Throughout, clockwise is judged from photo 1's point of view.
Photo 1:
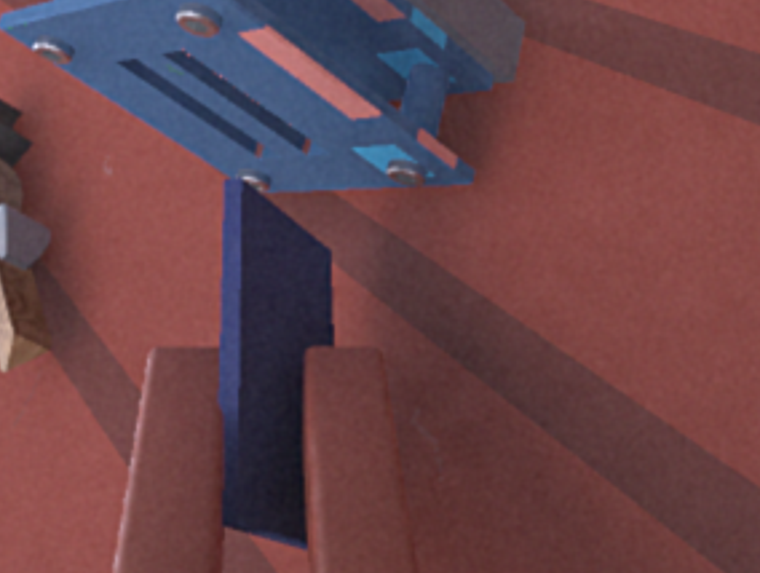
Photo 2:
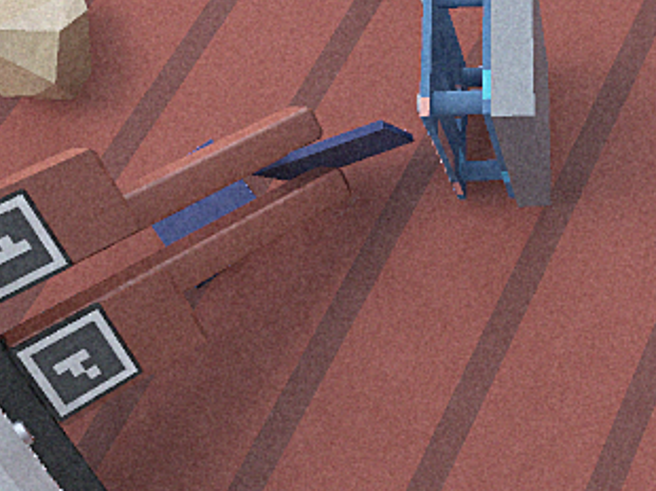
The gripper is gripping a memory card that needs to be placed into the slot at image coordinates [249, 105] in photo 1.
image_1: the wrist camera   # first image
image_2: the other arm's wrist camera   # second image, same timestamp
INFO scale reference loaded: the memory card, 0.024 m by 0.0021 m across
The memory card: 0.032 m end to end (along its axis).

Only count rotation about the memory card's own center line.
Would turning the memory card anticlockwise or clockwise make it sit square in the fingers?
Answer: Clockwise
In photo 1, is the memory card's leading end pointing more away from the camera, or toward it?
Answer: Away
